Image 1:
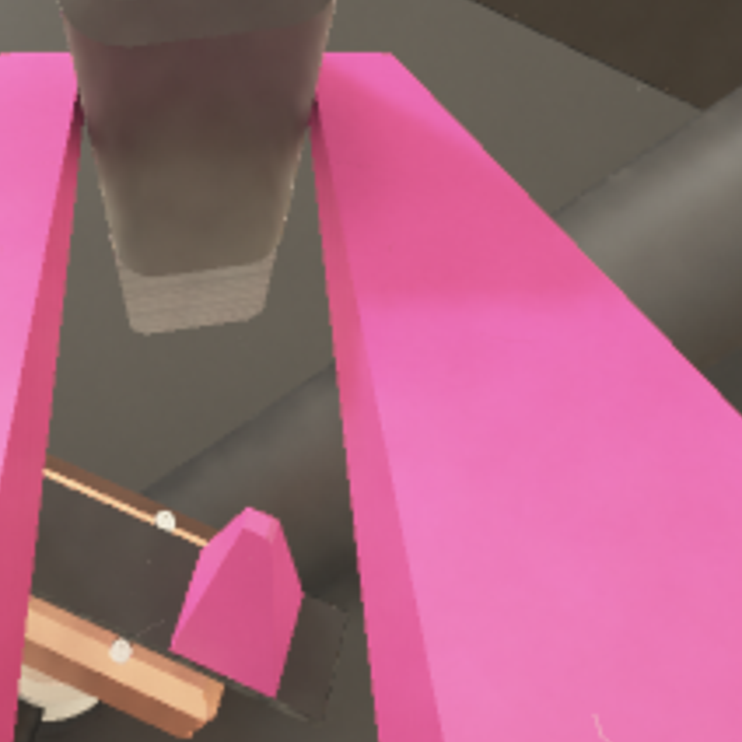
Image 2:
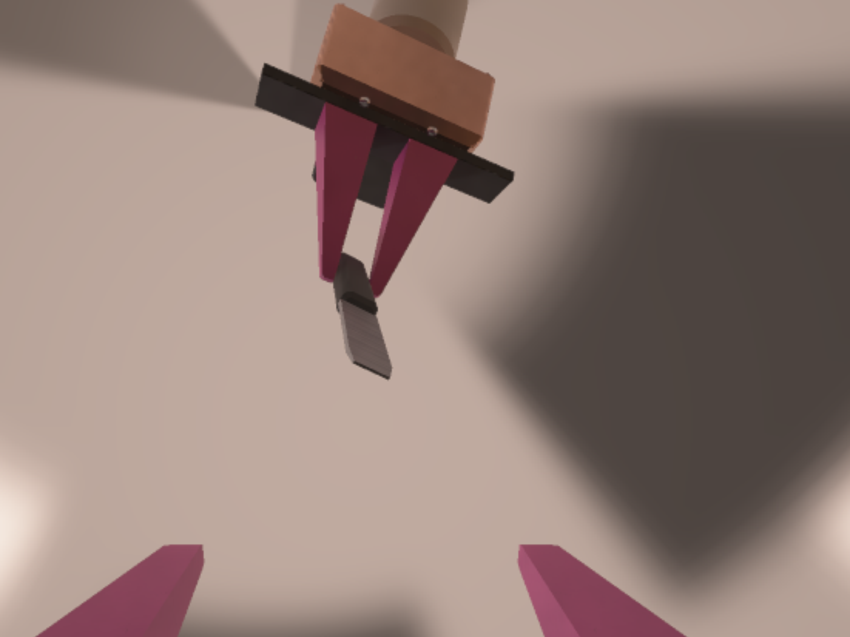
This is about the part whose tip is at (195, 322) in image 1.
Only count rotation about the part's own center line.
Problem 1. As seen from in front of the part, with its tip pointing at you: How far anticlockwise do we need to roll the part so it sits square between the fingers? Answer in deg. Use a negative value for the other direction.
+8
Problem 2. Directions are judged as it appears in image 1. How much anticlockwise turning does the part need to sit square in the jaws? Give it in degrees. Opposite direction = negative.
-8
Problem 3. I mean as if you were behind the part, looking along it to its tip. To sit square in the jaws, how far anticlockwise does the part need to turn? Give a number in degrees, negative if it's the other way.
-8
